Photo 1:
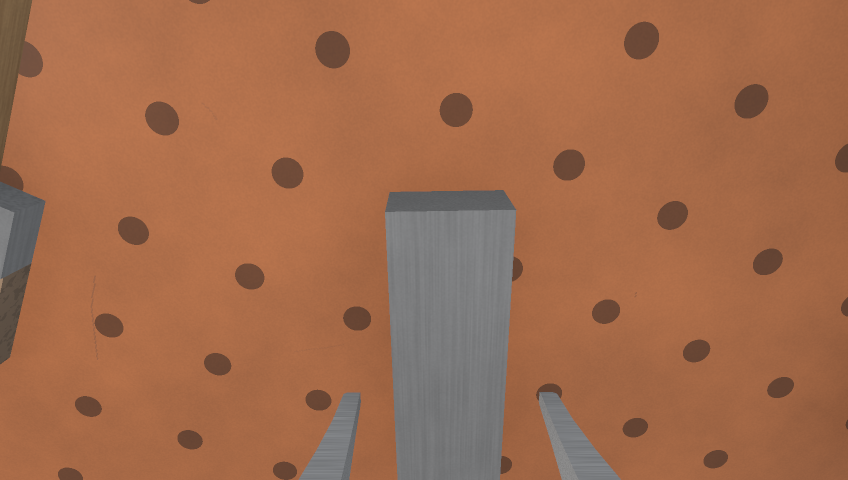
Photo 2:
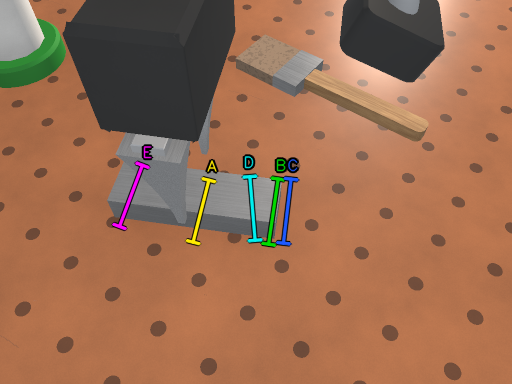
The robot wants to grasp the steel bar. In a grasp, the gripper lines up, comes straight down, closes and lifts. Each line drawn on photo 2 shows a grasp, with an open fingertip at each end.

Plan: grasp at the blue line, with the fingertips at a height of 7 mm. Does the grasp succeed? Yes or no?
No
